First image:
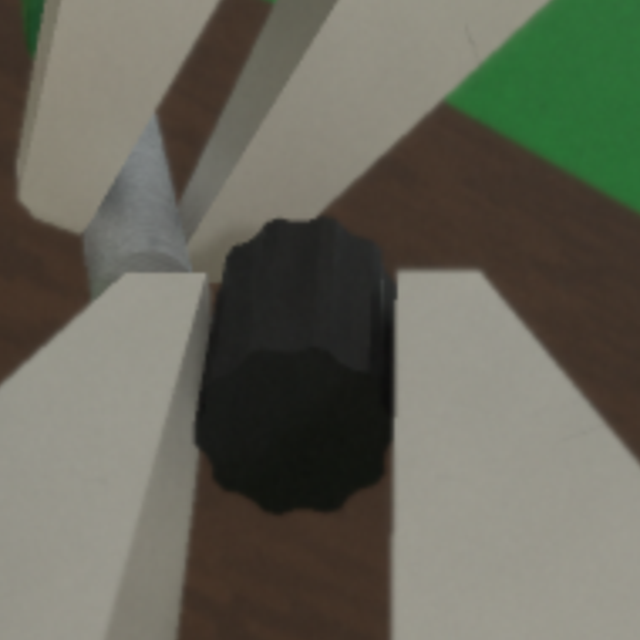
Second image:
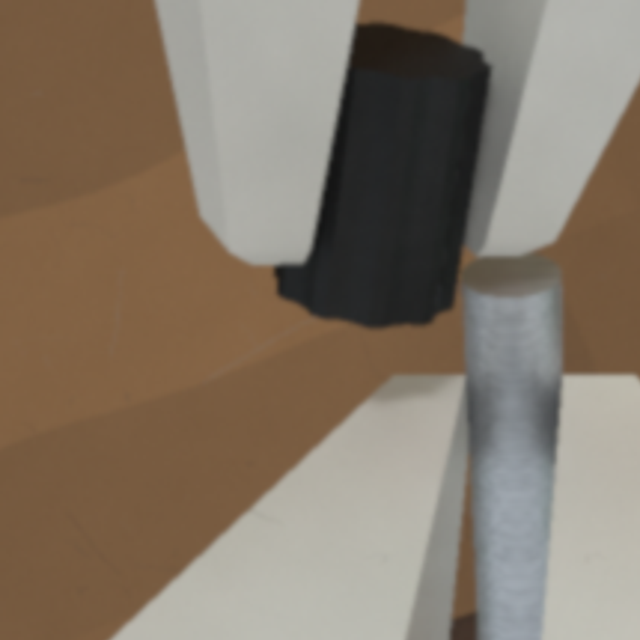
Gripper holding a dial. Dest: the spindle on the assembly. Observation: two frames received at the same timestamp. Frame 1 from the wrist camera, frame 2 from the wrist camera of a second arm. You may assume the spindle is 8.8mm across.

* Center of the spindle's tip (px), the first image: [144, 297]
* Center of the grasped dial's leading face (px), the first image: [307, 295]
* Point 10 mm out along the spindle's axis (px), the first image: [156, 358]
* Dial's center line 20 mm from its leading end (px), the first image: [295, 426]
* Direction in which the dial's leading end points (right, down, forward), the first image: [0.02, -0.45, 0.89]
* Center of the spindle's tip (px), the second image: [511, 274]
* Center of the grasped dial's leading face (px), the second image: [363, 289]
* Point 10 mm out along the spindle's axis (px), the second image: [508, 169]
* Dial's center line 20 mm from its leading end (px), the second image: [395, 60]
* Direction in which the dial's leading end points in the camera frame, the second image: [-0.18, 0.90, 0.39]
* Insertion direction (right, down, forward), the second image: [0.00, 0.87, 0.49]
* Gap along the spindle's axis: 1.7 mm
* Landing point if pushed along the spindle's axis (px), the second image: [365, 307]
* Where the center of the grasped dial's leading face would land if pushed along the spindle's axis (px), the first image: [304, 285]
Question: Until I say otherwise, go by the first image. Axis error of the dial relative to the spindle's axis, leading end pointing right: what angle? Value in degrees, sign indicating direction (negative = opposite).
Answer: 12
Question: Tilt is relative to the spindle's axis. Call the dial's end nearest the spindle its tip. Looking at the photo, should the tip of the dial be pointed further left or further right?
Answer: It should be pointed further left.
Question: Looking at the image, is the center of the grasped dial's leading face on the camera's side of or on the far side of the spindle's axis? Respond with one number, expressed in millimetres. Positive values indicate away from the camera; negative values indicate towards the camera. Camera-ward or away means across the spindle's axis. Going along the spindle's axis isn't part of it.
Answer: 2.8
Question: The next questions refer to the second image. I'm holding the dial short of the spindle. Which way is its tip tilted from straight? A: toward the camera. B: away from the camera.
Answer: A
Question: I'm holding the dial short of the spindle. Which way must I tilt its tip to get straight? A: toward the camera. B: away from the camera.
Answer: B
